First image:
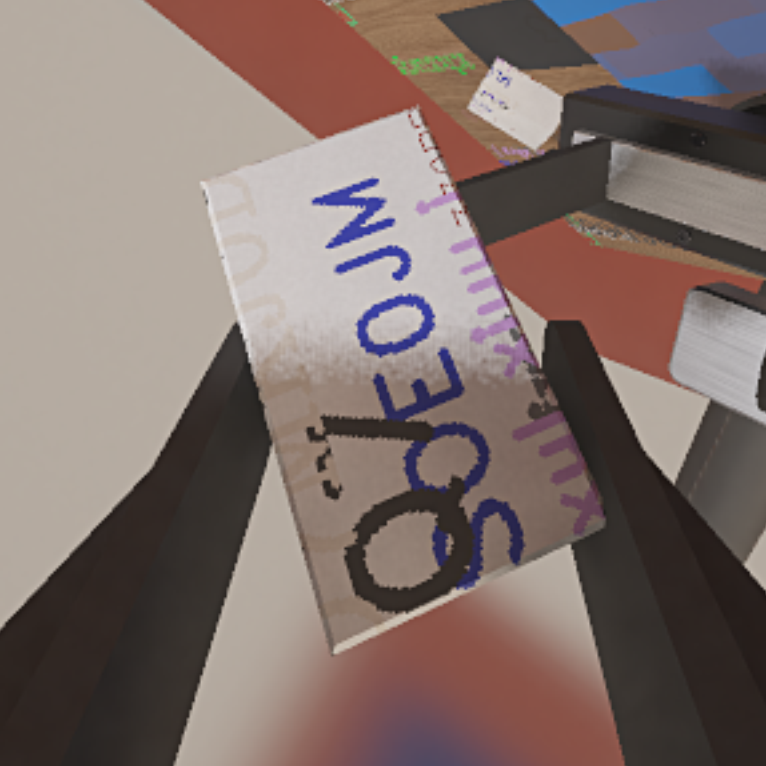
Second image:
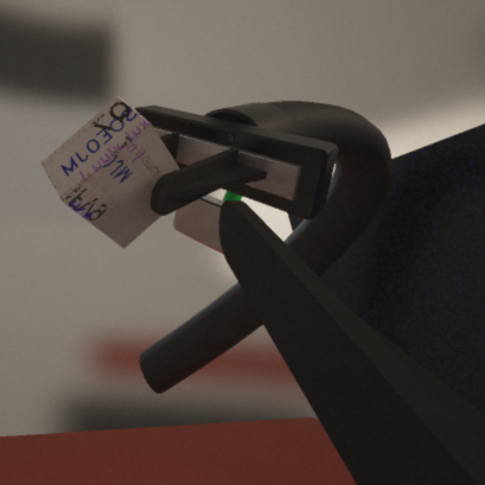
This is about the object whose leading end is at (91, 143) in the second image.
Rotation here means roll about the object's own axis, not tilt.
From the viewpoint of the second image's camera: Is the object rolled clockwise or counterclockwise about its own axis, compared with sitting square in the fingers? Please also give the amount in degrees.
22° clockwise
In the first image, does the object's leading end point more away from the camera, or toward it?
away
